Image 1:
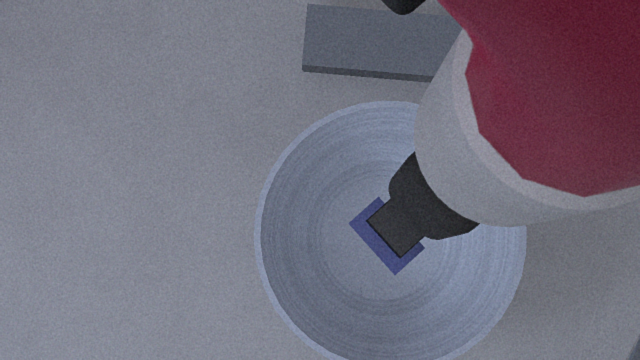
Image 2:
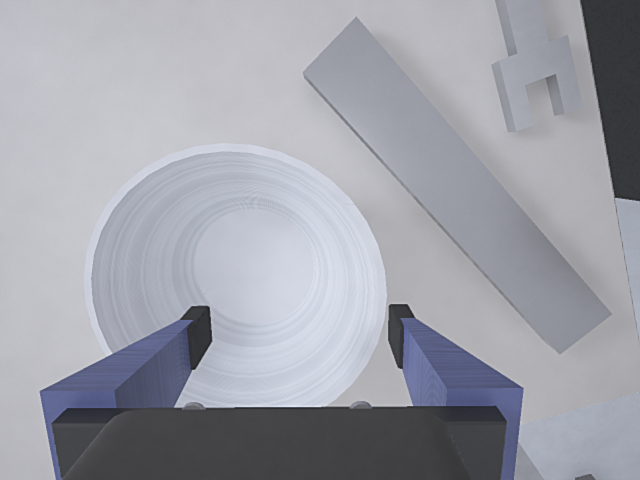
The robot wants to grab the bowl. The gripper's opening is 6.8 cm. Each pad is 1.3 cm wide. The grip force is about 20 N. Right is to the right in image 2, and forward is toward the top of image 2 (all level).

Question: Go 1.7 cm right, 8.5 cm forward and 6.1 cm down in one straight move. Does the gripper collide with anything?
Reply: Yes.
